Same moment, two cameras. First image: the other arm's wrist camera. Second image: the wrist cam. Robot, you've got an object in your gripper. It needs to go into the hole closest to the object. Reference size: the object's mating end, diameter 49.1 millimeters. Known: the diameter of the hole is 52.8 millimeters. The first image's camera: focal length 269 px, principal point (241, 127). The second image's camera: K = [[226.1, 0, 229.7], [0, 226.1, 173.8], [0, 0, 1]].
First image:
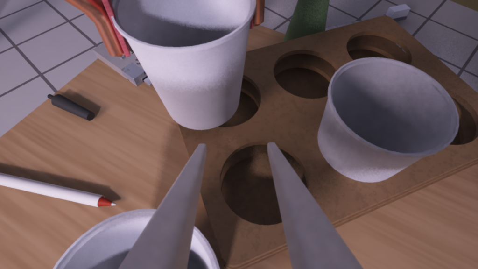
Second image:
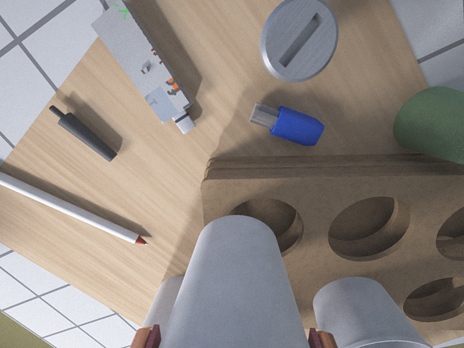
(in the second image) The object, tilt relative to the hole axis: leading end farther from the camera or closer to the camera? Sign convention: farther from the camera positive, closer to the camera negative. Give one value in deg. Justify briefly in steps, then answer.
If it were straight, the object would be seen about 44° from end-on
It's seen about 46° from end-on
Its rear end leans 46 - 44 = 2° farther from the camera, so its leading end points closer to the camera
Final answer: -2
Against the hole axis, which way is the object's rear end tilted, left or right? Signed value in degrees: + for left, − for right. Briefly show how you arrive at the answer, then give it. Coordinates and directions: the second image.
Leading end at (237, 246)
50 mm back along its center line: (235, 334)
If it were straight, that would be at (237, 332)
The difference has a component of 2.7 px left
At about 2.35 px/mm, that's 2.7 / 2.35 = 1.1 mm
Its rear end leans asin(1.1 / 50) = 1° that way, so its leading end points right
Final answer: 1
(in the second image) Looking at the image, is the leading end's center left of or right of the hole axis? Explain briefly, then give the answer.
Leading end at (237, 246), hole at (262, 232)
Gap along the axis ≈ 8.9 mm
Pushed straight in, it lands at (237, 236)
Its miss has a component of 25.6 px left
Scale that way ≈ 1.54 px/mm
Offset = 25.6 / 1.54 = 16.6 mm
Final answer: left
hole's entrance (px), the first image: (224, 97)
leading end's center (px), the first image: (203, 98)
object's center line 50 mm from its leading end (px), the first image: (192, 40)
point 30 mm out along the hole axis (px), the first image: (223, 66)
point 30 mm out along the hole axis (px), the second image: (268, 270)
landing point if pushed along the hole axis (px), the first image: (204, 106)
